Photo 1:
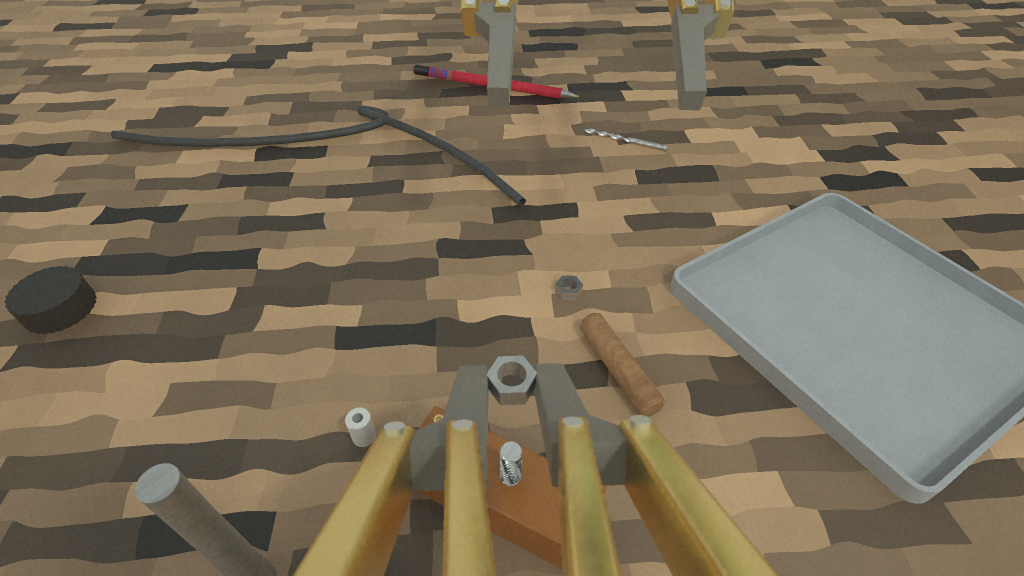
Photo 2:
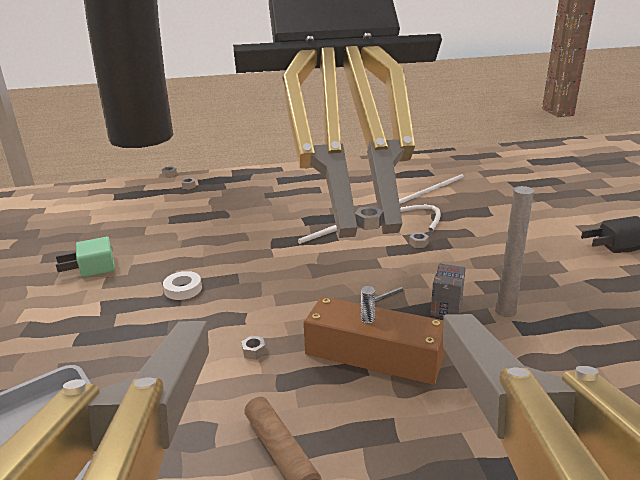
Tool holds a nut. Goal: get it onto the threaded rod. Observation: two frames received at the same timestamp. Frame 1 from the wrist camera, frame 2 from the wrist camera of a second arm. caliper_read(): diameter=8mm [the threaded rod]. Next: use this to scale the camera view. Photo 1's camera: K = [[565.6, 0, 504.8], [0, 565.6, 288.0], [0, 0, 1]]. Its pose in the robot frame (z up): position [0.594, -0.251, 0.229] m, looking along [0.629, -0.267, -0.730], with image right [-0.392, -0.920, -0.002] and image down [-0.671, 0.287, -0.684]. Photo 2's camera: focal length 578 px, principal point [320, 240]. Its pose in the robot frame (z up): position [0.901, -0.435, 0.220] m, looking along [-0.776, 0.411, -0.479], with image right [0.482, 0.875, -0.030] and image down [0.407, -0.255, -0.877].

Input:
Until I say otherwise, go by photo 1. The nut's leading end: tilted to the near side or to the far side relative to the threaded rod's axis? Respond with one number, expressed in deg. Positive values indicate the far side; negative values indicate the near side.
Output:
0

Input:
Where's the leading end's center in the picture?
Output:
[511, 386]

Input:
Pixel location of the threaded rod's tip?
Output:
[511, 451]

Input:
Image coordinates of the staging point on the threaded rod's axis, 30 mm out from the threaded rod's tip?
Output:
[511, 405]

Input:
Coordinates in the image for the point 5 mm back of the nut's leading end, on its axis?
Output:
[511, 377]

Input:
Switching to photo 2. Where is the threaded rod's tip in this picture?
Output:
[368, 289]

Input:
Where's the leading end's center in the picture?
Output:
[369, 223]

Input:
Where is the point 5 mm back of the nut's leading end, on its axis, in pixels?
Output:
[369, 215]

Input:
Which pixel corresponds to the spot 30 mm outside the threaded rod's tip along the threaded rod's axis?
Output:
[368, 241]

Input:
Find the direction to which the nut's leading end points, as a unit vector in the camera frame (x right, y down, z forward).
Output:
[0.03, 0.88, 0.48]

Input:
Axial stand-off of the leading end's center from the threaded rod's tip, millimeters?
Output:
40.3 mm

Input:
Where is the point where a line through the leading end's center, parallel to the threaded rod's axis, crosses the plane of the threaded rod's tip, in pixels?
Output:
[368, 289]

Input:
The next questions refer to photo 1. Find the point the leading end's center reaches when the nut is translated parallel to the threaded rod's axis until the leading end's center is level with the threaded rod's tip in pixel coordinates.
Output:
[510, 450]
